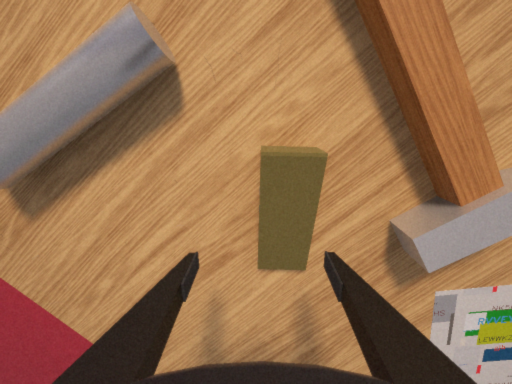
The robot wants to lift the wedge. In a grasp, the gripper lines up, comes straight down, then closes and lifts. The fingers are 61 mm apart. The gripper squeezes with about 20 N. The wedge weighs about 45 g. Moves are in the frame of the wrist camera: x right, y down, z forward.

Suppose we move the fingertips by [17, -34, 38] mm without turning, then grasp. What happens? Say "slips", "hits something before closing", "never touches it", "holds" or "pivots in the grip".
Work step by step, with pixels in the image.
Open fingertips: [238, 190] and [333, 189]
Their height above the table: 8 mm
Way in: clear.
The fingers overlap it by 14 mm from their tips.
Width at the pads: 35 mm
Once gripped, the pads press on it head-on.
Weight: about 45 g
Center of mass: [287, 199], 6 mm horizontally from the middle of where it's gripped
The pads can hold that.
Answer: holds

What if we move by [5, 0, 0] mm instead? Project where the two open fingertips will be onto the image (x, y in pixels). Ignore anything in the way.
[209, 259] and [334, 258]

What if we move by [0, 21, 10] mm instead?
[204, 292] and [319, 292]
